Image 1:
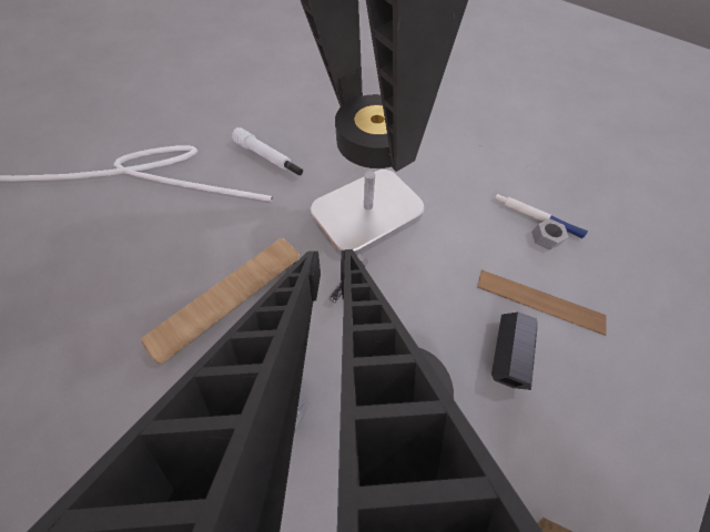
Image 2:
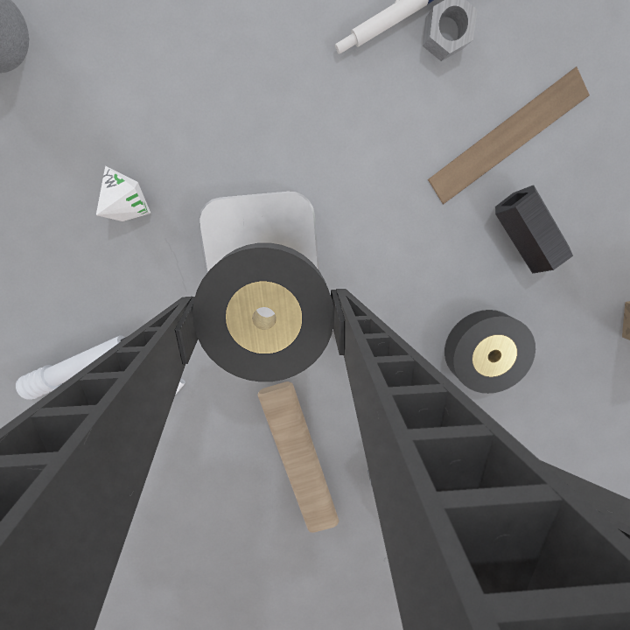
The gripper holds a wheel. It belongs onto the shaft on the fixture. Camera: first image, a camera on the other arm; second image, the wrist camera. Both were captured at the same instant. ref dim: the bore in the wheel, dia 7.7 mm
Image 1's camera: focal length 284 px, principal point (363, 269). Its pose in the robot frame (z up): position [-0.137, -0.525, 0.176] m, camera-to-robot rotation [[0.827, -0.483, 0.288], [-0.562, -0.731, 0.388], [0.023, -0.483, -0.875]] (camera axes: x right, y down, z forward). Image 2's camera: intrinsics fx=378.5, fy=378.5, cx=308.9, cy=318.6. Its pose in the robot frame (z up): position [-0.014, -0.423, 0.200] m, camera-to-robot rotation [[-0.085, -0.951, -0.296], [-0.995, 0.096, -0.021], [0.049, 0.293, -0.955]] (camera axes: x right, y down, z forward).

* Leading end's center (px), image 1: (376, 141)
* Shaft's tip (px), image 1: (369, 174)
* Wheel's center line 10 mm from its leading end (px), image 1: (377, 125)
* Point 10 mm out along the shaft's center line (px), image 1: (370, 162)
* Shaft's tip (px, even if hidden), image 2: (259, 289)
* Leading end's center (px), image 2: (266, 306)
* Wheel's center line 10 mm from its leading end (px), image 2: (264, 315)
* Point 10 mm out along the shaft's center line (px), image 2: (257, 295)
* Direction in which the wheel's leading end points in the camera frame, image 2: [-0.05, -0.31, 0.95]
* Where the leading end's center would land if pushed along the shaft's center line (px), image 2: (270, 289)
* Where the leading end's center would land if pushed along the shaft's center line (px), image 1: (373, 179)
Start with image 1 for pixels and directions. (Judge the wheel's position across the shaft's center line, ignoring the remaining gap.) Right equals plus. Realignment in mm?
-3 mm
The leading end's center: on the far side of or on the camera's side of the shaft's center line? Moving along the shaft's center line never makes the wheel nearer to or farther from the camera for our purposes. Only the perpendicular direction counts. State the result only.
Camera's side
